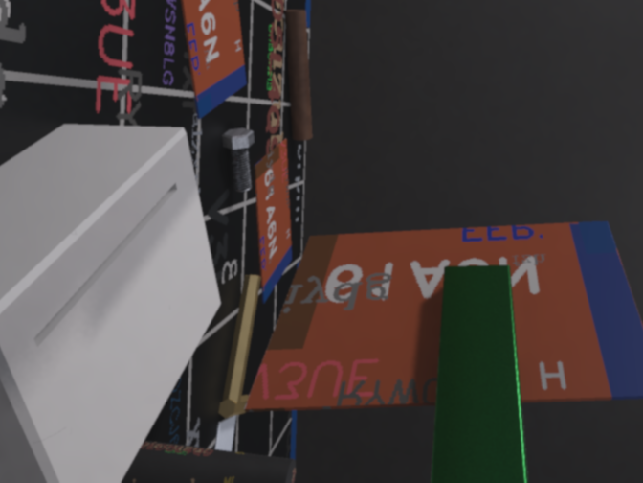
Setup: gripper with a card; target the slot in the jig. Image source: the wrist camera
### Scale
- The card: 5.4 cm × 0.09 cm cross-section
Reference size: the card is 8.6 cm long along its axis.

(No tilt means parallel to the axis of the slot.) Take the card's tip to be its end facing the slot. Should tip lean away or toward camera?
toward

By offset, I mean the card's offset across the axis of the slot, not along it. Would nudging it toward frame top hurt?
No

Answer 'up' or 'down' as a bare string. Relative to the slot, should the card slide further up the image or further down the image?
up

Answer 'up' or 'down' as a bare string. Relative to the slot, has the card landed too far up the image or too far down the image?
down

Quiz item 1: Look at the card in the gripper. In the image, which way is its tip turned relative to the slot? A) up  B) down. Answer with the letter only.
B

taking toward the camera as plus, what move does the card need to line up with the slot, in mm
+13.5 mm

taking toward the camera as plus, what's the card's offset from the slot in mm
-13.5 mm

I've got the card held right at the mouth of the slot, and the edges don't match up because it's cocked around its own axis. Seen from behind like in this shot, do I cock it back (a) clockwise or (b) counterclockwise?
a

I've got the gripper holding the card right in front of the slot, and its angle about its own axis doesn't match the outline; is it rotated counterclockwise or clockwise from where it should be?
It's rotated 3.3° counterclockwise from where it should be.

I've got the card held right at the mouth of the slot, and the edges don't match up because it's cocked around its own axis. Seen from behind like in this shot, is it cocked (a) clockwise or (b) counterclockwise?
b
